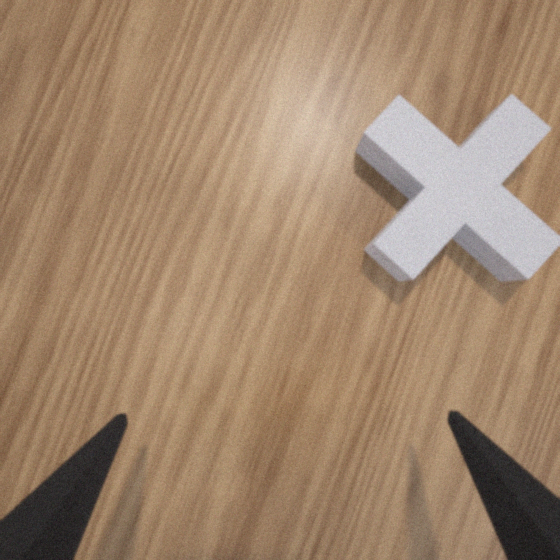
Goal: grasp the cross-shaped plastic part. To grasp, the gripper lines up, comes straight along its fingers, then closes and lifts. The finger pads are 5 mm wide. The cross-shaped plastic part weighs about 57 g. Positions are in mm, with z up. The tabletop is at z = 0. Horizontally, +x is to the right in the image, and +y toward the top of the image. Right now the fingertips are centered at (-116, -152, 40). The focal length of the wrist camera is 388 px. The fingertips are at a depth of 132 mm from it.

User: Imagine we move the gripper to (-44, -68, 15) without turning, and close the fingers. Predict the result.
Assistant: It's held firmly, and lifts cleanly.
